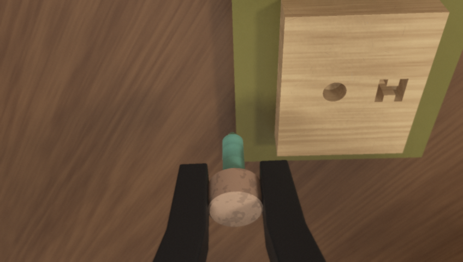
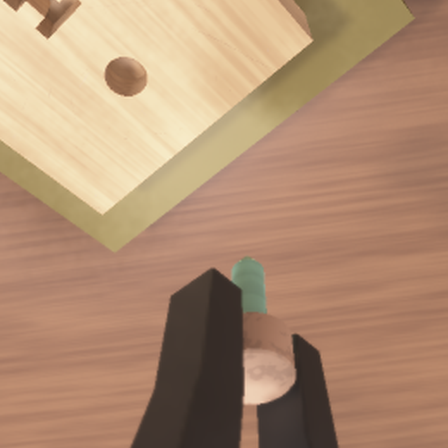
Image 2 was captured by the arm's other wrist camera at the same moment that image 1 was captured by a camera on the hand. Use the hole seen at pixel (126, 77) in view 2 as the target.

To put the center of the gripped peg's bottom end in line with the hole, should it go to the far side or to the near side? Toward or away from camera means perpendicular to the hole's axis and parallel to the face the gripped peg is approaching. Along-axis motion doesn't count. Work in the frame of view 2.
Near side
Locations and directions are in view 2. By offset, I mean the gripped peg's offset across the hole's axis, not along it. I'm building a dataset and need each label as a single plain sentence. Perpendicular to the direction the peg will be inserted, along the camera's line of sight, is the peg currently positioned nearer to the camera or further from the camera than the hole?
It is positioned further from the camera.
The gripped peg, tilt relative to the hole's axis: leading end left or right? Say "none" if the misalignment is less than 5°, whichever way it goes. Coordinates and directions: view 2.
none
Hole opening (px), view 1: [334, 92]
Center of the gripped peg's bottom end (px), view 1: [232, 133]
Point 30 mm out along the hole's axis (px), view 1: [350, 145]
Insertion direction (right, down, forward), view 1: [0.00, -0.67, 0.74]
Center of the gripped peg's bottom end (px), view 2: [247, 258]
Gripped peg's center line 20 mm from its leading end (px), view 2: [250, 325]
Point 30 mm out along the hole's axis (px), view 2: [112, 153]
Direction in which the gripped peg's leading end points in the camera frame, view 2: [-0.03, -0.66, 0.75]
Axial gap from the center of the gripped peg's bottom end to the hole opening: 24.9 mm
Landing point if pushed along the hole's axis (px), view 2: [242, 192]
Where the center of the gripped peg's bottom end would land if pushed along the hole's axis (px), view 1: [232, 90]
